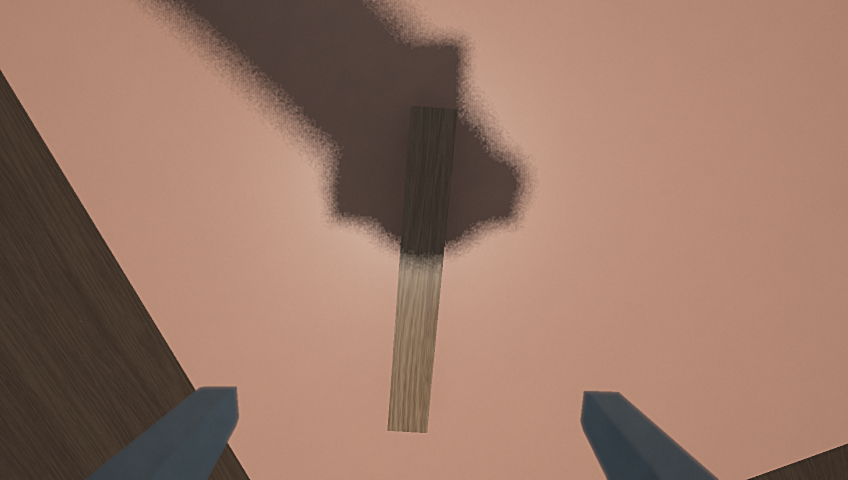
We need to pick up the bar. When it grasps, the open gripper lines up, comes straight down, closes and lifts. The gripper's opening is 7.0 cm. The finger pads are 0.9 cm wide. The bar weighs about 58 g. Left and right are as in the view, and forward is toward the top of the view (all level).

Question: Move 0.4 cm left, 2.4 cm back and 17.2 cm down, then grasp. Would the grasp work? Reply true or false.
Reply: true

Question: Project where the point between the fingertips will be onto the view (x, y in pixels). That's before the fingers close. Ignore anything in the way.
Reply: [408, 272]

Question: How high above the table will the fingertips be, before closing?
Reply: 1.1 cm

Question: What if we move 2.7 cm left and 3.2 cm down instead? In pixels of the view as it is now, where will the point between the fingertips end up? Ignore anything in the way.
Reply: [316, 336]

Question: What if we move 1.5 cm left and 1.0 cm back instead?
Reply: [341, 445]
